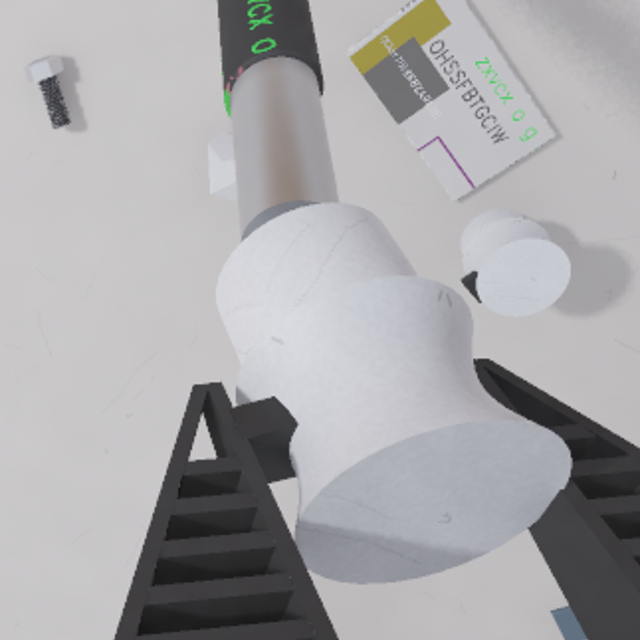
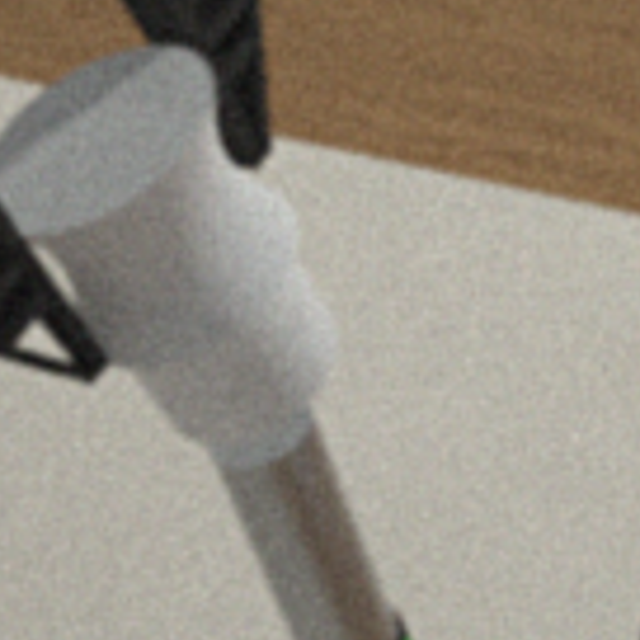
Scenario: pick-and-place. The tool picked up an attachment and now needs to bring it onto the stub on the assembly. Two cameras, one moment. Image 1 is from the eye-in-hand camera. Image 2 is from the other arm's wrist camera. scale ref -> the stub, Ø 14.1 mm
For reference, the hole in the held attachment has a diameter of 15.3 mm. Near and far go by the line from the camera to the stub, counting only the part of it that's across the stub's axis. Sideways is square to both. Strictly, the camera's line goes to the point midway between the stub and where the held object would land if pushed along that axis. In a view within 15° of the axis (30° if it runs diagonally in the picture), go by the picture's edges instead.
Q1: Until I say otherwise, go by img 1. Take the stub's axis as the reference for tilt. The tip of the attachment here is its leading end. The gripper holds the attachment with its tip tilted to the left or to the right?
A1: The tip is tilted to the left.

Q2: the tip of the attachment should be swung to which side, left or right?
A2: right

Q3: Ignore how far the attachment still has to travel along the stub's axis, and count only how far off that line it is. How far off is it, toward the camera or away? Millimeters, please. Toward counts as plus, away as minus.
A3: +3 mm

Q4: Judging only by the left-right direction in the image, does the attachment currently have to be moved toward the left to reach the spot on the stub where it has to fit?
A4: Yes

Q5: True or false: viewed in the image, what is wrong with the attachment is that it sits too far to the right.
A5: True

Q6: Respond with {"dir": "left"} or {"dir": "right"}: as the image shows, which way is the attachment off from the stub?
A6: {"dir": "right"}
